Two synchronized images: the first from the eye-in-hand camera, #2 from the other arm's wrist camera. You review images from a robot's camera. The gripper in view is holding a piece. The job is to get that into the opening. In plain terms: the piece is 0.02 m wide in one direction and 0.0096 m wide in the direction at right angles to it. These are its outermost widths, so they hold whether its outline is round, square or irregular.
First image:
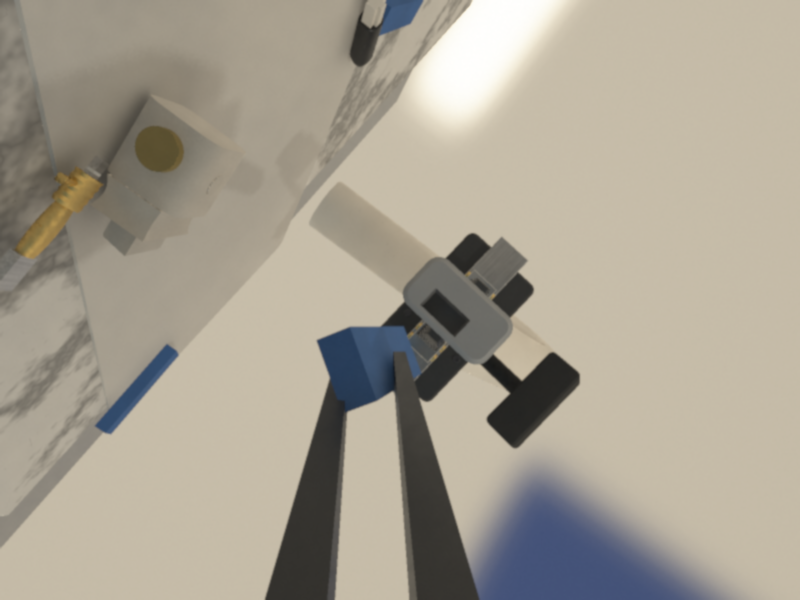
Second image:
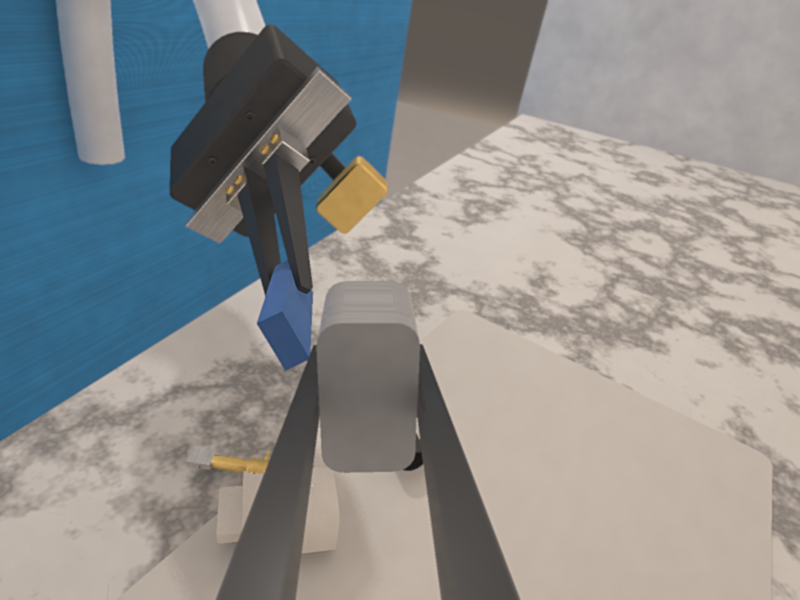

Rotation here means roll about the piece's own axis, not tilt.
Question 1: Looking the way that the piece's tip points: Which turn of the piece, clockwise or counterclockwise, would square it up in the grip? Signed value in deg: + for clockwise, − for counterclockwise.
21
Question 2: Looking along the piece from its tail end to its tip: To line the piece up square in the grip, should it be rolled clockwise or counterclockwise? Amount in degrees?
clockwise, 21 degrees
